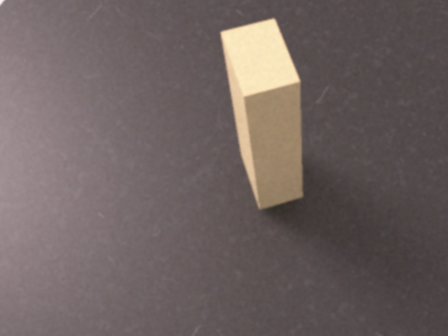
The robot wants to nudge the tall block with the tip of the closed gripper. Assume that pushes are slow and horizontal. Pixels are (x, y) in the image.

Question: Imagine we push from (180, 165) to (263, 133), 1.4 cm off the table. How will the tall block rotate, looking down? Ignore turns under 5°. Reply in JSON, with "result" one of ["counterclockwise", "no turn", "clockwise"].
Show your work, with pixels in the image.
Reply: In the image, it goes mostly right.
The center of mass is at (266, 123). Projected to the push's height, it's at (270, 162).
The push's line passes above the center of mass.
Pushing right, above the center of mass, turns it clockwise.
Answer: {"result": "clockwise"}
